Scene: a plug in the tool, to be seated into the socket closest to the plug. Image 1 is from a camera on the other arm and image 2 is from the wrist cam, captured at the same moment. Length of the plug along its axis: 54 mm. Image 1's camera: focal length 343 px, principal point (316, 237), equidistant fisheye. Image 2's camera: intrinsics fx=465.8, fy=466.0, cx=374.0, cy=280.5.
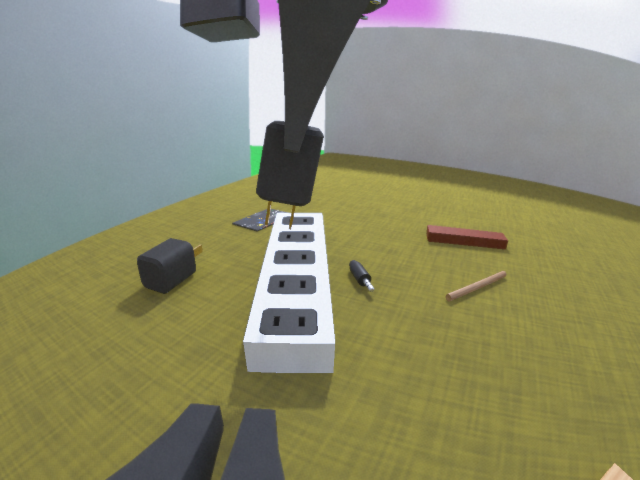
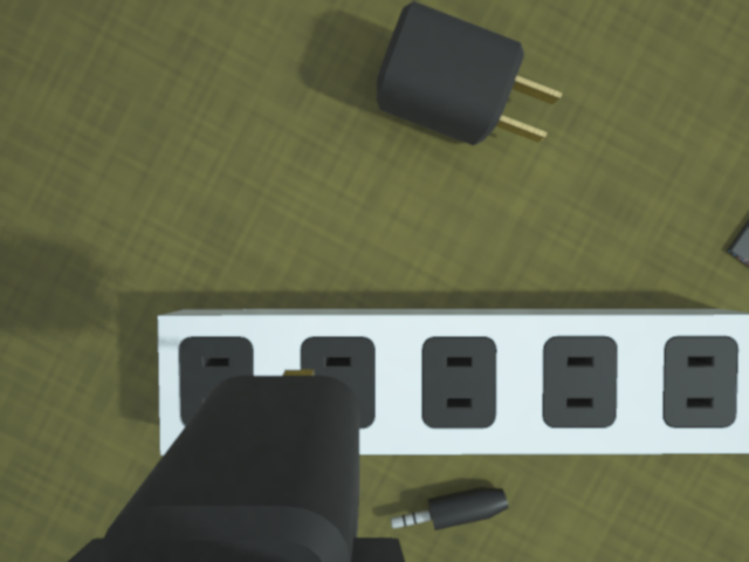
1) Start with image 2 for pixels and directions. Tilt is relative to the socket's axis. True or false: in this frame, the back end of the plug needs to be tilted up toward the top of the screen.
True

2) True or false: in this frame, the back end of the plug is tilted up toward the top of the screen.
False

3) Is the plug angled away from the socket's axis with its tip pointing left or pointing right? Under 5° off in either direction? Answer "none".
none

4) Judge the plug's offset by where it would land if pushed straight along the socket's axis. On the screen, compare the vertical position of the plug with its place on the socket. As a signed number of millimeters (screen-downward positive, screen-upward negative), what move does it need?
+6.5 mm

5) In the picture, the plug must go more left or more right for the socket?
More right

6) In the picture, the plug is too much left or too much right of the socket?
Too much left
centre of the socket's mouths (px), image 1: (292, 284)
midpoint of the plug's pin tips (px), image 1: (278, 225)
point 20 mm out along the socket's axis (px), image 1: (291, 253)
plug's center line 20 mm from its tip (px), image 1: (284, 190)
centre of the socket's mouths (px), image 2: (337, 382)
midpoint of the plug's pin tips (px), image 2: (300, 398)
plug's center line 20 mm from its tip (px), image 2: (283, 451)
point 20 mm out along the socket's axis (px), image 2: (332, 402)
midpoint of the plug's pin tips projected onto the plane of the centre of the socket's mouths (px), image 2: (320, 361)
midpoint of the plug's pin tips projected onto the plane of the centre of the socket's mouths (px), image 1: (280, 288)
